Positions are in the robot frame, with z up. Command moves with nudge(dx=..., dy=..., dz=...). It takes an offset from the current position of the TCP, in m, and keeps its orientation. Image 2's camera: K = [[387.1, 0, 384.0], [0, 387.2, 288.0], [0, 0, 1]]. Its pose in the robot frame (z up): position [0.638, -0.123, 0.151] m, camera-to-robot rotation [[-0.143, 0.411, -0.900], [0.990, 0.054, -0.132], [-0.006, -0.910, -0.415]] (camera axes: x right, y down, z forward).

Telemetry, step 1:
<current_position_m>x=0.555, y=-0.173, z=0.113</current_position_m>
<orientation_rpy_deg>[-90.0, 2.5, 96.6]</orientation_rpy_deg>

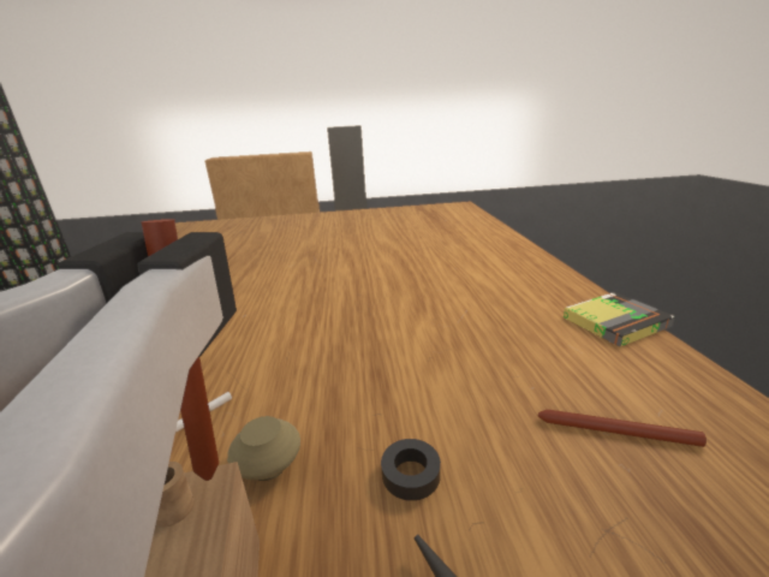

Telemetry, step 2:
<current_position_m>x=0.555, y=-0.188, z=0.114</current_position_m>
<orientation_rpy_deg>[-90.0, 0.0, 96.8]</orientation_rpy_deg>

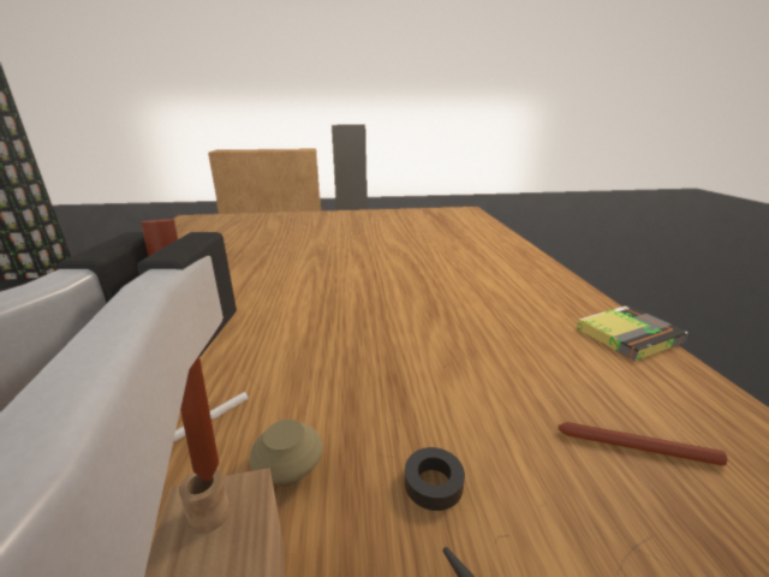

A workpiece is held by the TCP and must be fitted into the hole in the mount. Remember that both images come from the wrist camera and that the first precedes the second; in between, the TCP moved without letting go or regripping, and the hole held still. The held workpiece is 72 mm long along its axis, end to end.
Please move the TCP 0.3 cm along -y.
nudge(dx=0.000, dy=-0.003, dz=0.000)

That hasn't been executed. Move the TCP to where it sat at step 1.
nudge(dx=0.000, dy=0.015, dz=-0.001)

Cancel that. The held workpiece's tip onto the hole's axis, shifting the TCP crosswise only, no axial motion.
nudge(dx=0.000, dy=-0.003, dz=0.000)

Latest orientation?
[-90.0, 0.0, 96.8]
